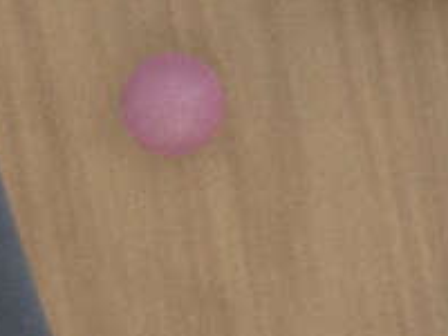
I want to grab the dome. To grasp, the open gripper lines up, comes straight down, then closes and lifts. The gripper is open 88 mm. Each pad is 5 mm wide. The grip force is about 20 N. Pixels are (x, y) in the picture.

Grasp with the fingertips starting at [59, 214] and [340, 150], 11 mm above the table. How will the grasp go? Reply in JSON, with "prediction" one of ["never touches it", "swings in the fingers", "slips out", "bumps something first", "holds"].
{"prediction": "never touches it"}
